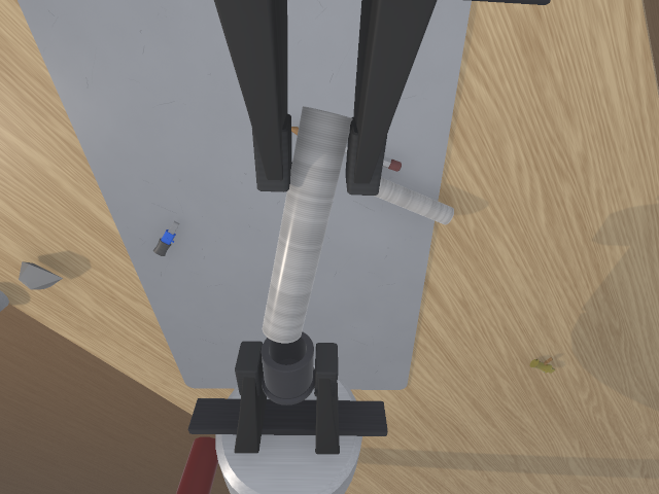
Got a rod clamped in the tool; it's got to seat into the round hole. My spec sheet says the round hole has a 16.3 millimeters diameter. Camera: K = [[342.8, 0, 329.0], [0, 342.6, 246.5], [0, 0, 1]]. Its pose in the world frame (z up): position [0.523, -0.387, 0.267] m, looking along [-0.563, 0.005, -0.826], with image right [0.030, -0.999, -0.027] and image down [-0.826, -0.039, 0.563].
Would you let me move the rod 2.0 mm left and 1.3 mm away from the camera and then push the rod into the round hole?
Not yet. That move goes the wrong way. Swing the rod's back end 12° left and 13° towards the camera, pivoting on its tip. Shift the rod 2.0 mm right and 1.3 mm away from the camera. Then slide it straight in.
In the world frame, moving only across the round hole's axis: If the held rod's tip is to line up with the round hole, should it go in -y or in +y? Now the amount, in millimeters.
-y, 1.7 mm
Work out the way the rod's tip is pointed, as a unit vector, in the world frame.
[-0.96, 0.19, 0.20]
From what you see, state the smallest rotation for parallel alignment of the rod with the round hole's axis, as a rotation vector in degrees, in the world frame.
[-1, -14, 10]
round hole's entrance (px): [287, 348]
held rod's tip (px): [282, 329]
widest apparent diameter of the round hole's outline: 38 px
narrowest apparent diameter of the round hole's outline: 31 px
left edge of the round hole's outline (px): [268, 350]
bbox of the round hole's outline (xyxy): [268, 333, 306, 365]
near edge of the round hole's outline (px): [288, 365]
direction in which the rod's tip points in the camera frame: [-0.22, 0.90, 0.38]
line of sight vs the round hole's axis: 37°
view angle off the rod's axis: 53°
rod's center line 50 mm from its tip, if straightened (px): [276, 225]
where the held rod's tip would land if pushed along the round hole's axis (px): [283, 351]
